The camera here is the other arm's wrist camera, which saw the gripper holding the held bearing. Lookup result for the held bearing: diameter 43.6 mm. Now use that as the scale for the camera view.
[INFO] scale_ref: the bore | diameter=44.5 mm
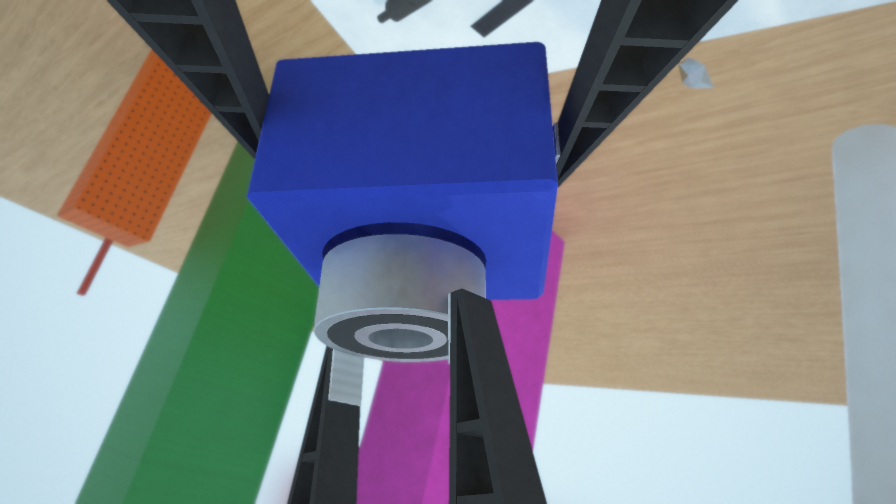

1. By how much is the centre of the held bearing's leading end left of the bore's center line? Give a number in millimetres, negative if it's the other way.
-0.1

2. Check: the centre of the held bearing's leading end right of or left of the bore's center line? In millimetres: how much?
right, 0.1 mm

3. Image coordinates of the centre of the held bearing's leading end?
x=404, y=272

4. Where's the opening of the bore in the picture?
x=404, y=262

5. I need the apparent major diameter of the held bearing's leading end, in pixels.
162 px

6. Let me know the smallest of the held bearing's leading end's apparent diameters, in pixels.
67 px

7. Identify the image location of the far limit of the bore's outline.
x=403, y=293

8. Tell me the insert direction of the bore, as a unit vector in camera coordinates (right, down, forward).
[0.02, -0.89, 0.45]

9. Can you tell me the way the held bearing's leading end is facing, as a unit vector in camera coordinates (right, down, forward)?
[0.02, -0.89, 0.45]

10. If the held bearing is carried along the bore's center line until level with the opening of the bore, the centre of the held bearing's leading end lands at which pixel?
x=405, y=262
